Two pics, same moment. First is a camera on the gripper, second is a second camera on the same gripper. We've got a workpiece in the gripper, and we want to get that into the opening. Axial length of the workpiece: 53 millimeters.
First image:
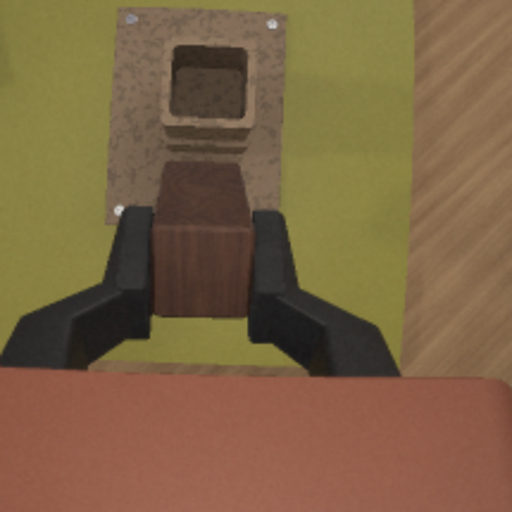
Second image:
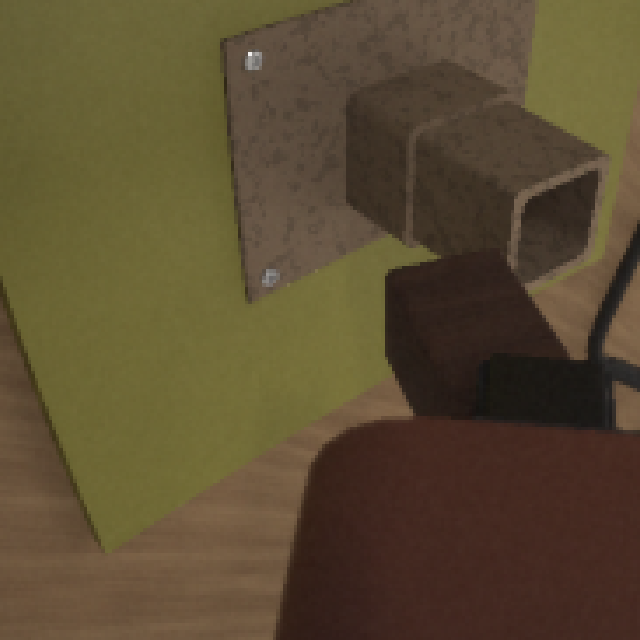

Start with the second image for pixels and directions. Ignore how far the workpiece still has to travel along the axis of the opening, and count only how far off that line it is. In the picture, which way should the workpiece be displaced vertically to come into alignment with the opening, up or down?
Up

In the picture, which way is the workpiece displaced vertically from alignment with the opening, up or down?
Down

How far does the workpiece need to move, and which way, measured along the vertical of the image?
24 mm toward the top

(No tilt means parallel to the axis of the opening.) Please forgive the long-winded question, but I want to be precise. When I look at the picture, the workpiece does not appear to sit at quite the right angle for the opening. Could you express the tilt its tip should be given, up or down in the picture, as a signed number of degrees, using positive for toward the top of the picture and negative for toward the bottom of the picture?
-15.4°

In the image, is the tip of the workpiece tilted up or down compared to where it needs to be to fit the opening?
up

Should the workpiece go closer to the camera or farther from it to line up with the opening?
Farther

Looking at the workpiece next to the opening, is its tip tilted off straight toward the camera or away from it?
Its tip is tilted off away from the camera.

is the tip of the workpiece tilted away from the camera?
yes

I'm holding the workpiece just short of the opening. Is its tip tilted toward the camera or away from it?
Away from the camera.
